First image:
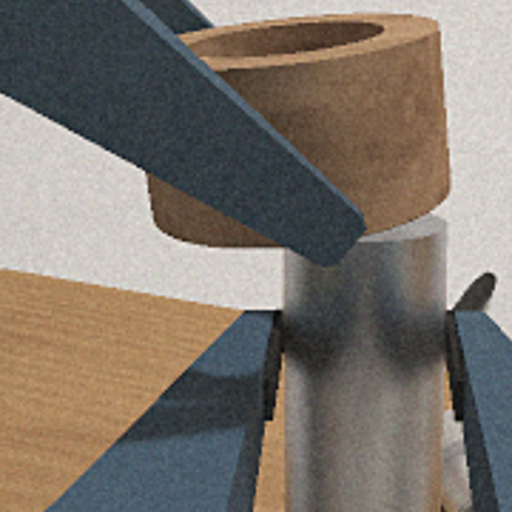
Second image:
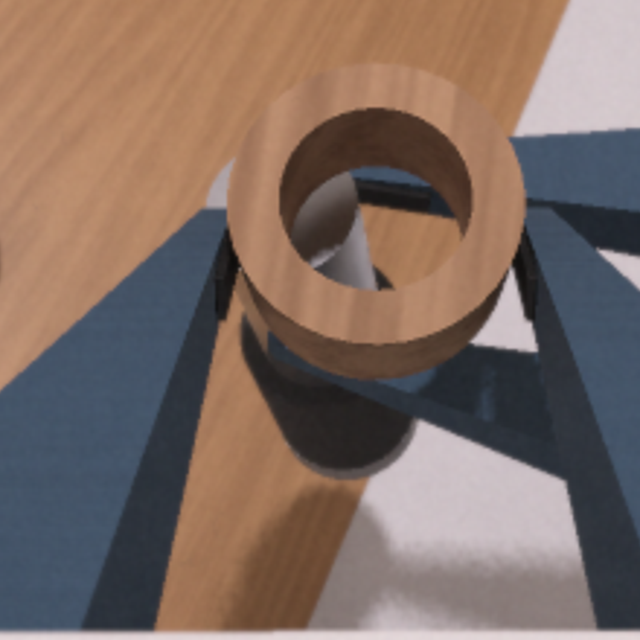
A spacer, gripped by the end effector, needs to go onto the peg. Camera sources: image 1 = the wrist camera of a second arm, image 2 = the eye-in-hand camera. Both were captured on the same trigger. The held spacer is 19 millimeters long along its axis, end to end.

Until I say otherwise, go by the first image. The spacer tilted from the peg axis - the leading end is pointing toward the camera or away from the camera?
Away

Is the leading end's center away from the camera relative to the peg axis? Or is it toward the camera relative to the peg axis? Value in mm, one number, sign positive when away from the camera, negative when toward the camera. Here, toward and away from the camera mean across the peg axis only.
-15

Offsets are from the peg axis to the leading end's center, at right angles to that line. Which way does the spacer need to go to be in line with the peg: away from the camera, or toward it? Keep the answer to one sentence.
It needs to go away from the camera.
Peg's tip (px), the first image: (365, 222)
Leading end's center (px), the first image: (303, 199)
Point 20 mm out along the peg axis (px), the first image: (366, 67)
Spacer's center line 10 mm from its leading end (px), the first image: (293, 115)
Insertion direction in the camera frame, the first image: [-0.01, 0.98, 0.21]
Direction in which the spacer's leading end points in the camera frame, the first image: [0.09, 0.95, 0.31]
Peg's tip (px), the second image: (281, 205)
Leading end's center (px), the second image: (375, 246)
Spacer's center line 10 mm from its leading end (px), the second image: (375, 221)
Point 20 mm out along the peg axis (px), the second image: (256, 133)
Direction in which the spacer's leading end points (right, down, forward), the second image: [0.00, 0.44, 0.90]
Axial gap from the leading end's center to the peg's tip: 6 mm
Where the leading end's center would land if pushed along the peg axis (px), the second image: (379, 265)
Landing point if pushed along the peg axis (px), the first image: (303, 249)
